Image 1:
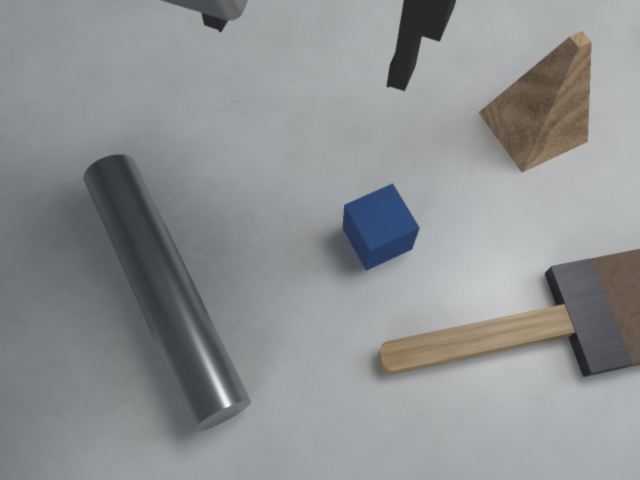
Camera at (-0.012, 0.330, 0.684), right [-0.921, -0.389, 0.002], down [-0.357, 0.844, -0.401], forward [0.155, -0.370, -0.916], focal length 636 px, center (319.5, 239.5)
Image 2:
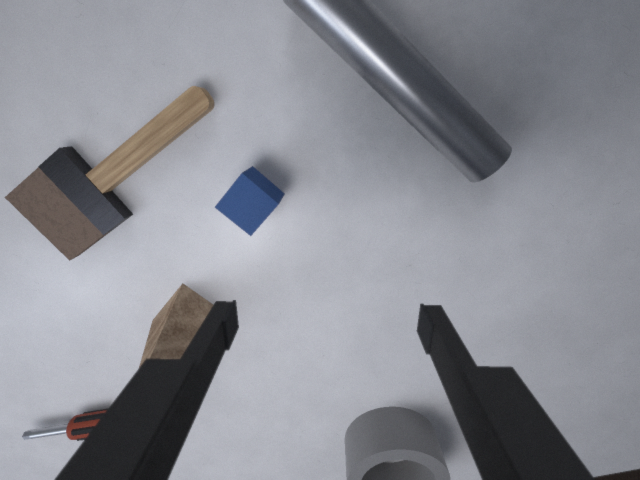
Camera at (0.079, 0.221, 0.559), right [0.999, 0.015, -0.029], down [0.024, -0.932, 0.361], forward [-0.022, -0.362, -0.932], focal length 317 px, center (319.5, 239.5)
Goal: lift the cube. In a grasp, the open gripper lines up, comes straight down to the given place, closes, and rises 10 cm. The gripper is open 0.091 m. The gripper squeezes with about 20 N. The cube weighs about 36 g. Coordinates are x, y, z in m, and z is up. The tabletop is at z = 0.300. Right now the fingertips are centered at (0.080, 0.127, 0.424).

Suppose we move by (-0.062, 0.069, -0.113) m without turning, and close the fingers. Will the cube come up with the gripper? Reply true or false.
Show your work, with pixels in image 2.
Open fingertips: (189, 149) and (308, 150)
Their height above the table: 0.011 m
Way in: clear.
Between the pads: nothing. They close 0.005 m to the side of it.
Answer: false

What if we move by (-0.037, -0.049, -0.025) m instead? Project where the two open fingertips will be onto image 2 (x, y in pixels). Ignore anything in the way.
(197, 354) and (340, 358)

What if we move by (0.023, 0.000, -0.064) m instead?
(295, 261) and (428, 263)

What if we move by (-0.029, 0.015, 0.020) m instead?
(156, 308) and (367, 312)

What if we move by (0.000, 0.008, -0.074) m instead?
(264, 245) and (392, 246)

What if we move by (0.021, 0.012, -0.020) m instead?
(282, 275) and (449, 277)

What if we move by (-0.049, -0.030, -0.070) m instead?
(201, 292) and (322, 294)

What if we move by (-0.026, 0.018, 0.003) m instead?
(179, 284) and (369, 287)

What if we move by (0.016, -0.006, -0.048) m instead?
(282, 279) and (422, 281)
